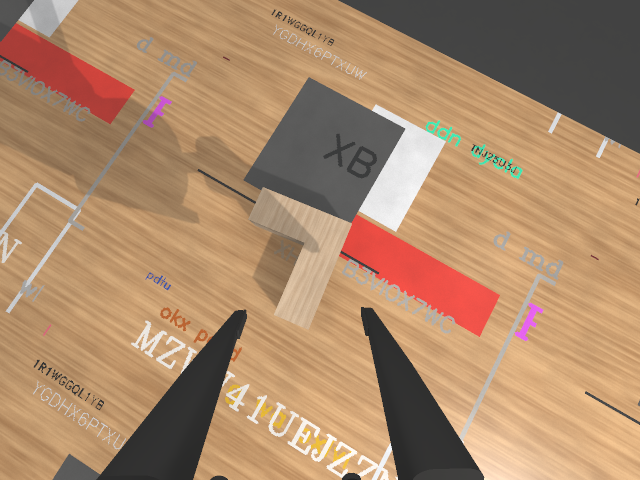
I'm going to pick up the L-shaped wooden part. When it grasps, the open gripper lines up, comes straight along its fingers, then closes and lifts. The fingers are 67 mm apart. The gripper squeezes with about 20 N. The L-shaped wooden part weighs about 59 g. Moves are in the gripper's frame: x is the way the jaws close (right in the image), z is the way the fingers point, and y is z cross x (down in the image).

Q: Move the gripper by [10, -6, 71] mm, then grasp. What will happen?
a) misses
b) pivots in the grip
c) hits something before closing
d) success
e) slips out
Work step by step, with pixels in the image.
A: Open fingertips: [277, 252] and [361, 250]
Their height above the table: 10 mm
Way in: clear.
The fingers overlap it by 22 mm from their tips.
Width at the pads: 35 mm
Once gripped, the pads press on it about 10° from head-on.
Weight: about 59 g
Center of mass: [303, 250]
The pads can hold that.
Answer: d
